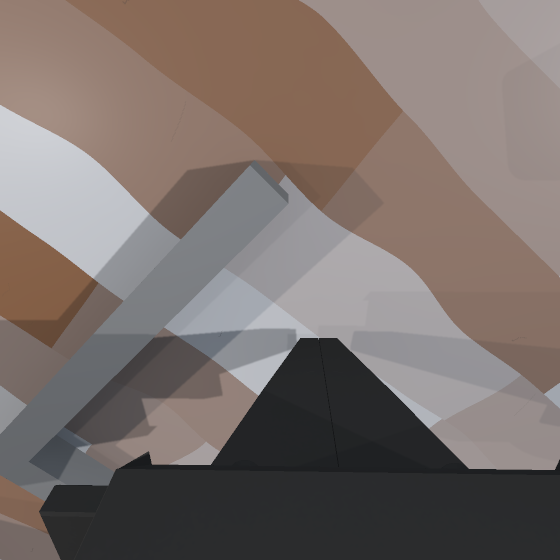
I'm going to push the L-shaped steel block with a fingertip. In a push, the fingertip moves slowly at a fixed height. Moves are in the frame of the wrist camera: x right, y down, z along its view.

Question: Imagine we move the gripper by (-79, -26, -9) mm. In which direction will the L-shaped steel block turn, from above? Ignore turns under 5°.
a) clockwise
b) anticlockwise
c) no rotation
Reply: b

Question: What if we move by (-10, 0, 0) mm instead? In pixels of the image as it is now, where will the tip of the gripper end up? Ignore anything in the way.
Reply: (288, 346)

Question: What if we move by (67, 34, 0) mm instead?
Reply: (520, 449)
